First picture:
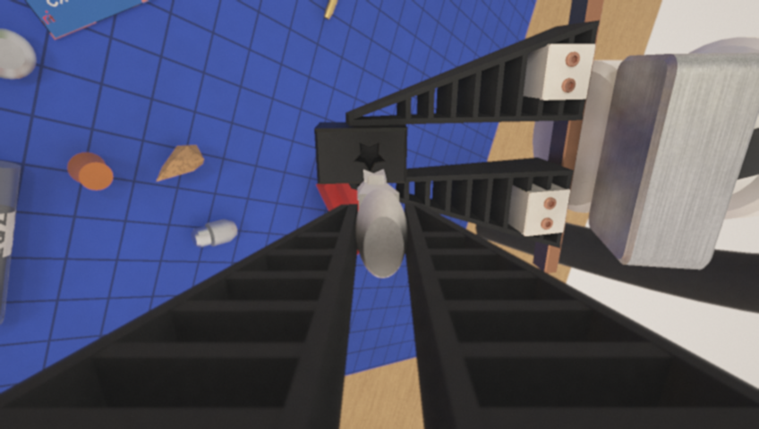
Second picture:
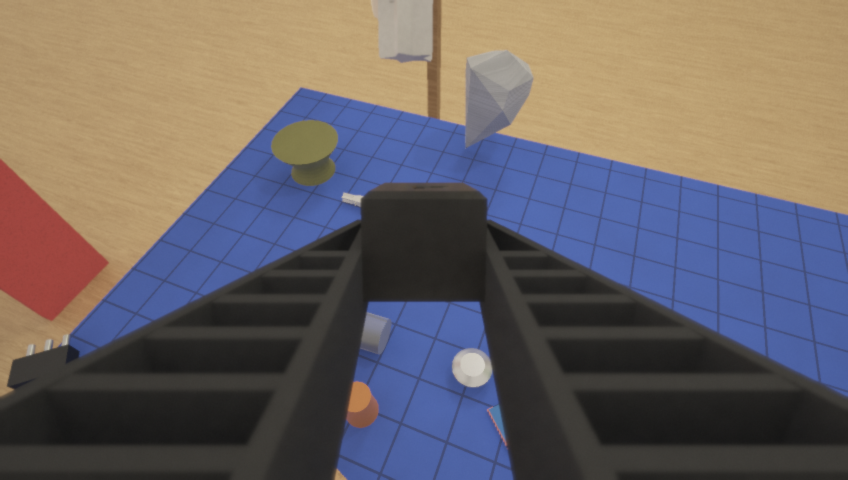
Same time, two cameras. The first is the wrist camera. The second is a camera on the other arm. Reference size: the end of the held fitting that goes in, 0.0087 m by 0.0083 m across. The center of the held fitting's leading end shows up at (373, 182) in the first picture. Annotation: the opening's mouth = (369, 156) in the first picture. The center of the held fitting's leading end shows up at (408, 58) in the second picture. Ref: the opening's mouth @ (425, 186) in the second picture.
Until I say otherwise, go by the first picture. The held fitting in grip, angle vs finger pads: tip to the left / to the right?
Left

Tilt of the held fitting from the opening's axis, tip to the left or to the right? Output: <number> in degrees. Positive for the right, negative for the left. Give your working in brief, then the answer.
Tip at (373, 182)
30 mm back along its center line: (380, 223)
If it were straight, that would be at (374, 224)
The difference has a component of 5.4 px to the right
At about 5.03 px/mm, that's 5.4 / 5.03 = 1.1 mm
Its rear end leans asin(1.1 / 30) = 2° that way, so its tip points to the left
Final answer: -2

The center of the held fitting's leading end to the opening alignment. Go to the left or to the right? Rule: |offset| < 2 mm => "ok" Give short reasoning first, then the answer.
Tip at (373, 182), opening at (369, 156)
Gap along the axis ≈ 20.0 mm
Pushed straight in, it lands at (373, 164)
Its miss has a component of 3.6 px to the right
Scale that way ≈ 3.17 px/mm
Offset = 3.6 / 3.17 = 1.1 mm
Final answer: ok

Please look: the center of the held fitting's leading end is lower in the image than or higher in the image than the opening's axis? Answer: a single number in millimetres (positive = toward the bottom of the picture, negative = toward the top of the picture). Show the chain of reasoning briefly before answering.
Tip at (373, 182), opening at (369, 156)
Gap along the axis ≈ 20.0 mm
Pushed straight in, it lands at (373, 164)
Its miss has a component of 8.4 px toward the bottom of the picture
Scale that way ≈ 3.12 px/mm
Offset = 8.4 / 3.12 = 2.7 mm
Final answer: 2.7
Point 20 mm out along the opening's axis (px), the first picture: (369, 172)
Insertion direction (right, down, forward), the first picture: [-0.02, -0.35, 0.94]
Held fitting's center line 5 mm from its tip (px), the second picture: (408, 23)
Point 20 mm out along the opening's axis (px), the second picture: (425, 59)
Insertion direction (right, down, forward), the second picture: [0.00, 0.98, 0.17]
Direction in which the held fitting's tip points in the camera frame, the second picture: [0.00, 0.98, 0.21]
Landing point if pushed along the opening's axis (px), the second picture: (409, 187)
